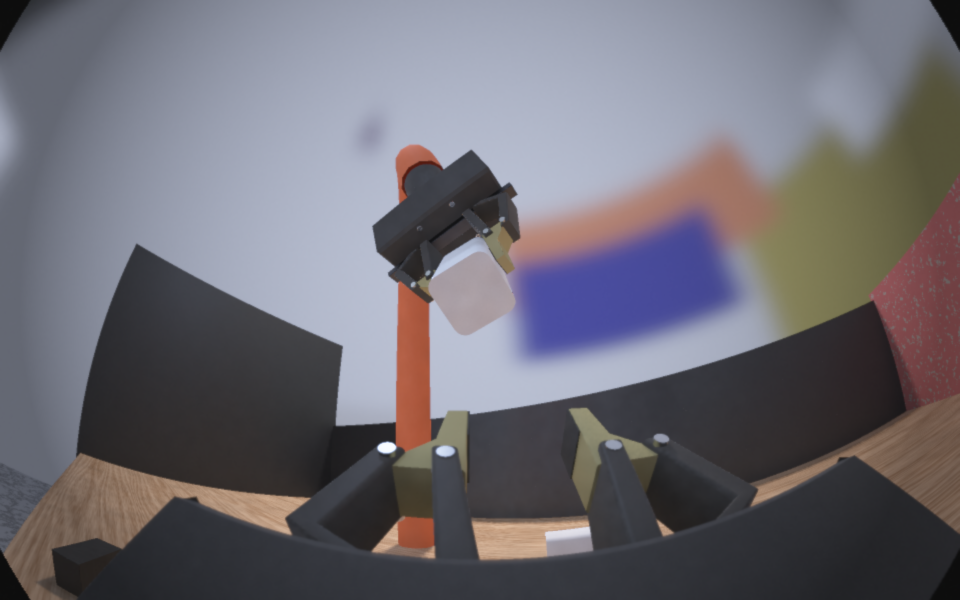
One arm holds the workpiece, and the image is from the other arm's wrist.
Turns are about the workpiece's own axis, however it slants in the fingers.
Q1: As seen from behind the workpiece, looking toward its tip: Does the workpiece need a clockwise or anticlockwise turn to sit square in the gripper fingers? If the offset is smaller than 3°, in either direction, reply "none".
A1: clockwise
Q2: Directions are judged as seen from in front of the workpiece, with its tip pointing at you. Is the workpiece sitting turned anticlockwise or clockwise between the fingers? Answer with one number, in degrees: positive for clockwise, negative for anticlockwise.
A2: 4
